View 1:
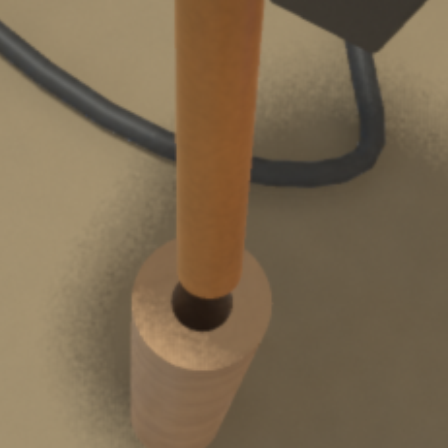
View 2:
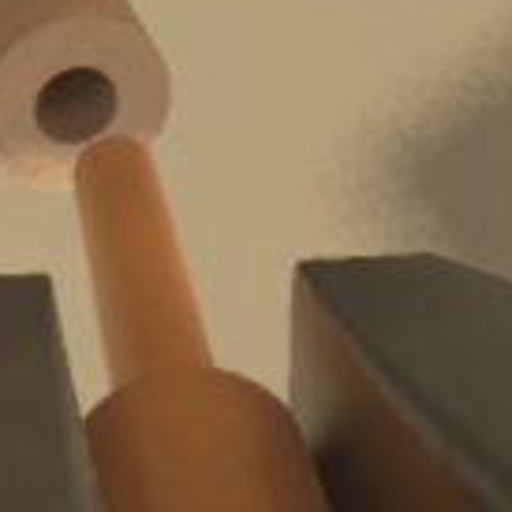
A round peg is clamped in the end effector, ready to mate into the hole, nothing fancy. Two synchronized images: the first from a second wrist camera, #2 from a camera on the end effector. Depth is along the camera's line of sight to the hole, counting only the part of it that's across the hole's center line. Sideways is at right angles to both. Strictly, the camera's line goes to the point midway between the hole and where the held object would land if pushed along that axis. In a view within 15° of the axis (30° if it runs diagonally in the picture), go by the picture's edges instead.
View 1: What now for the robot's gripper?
Tilt the round peg's rear end 6 deg right and 14 deg toward the camera, pivoting on its tip. Then slide it straight in.
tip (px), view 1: (209, 270)
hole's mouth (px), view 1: (202, 301)
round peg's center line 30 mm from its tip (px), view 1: (218, 22)
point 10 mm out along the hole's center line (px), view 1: (209, 272)
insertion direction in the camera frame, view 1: [-0.05, 0.14, 0.99]
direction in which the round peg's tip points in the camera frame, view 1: [0.00, 0.39, 0.92]
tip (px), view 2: (114, 176)
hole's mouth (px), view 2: (76, 106)
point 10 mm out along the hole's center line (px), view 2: (113, 174)
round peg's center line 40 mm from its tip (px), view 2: (174, 429)
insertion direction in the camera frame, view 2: [-0.16, -0.61, 0.78]
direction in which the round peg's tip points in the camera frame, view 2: [0.04, -0.46, 0.89]
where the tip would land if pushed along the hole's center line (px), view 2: (76, 105)
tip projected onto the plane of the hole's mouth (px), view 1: (202, 301)
